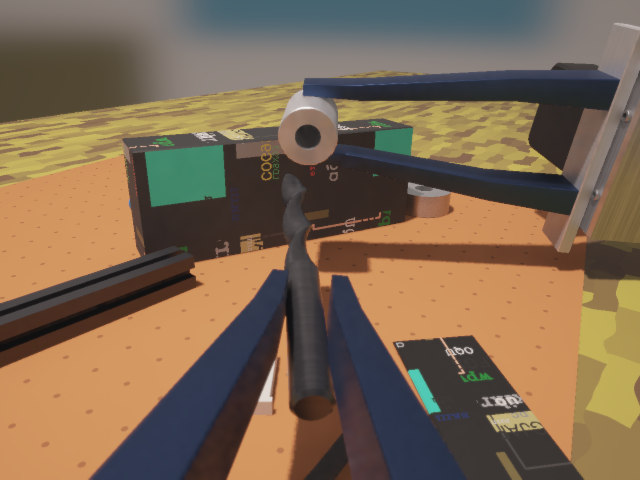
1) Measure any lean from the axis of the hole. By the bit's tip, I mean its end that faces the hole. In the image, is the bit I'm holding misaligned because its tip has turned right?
No

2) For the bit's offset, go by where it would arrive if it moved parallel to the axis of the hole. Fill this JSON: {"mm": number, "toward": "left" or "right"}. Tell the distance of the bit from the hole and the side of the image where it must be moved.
{"mm": 1.9, "toward": "right"}

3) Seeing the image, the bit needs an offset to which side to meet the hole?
The right

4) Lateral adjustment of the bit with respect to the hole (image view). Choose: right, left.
Right

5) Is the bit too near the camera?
No

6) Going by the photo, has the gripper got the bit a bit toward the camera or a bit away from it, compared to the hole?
A bit away from the camera, 14.9 mm.

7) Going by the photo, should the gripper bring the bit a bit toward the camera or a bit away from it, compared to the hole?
A bit toward the camera, 14.9 mm.

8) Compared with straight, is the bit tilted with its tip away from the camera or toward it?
It's tilted with its tip toward the camera.

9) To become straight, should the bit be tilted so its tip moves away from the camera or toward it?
It should be tilted so its tip moves away from the camera.

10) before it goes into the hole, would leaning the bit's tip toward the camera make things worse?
yes
